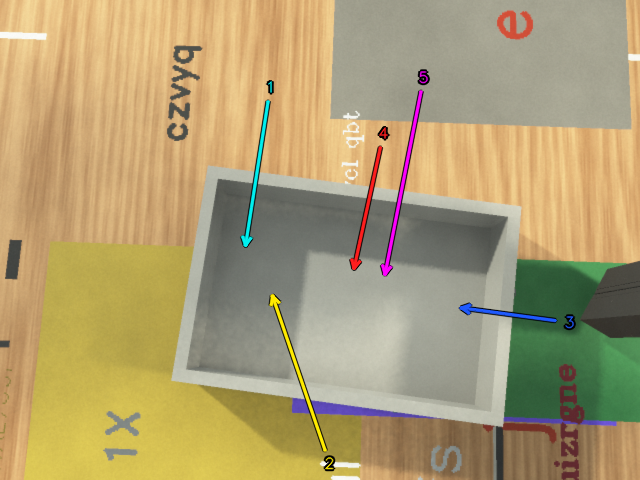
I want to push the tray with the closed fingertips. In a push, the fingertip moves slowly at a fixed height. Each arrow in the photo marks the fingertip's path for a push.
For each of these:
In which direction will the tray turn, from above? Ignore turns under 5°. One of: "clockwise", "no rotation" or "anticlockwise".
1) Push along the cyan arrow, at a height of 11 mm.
anticlockwise
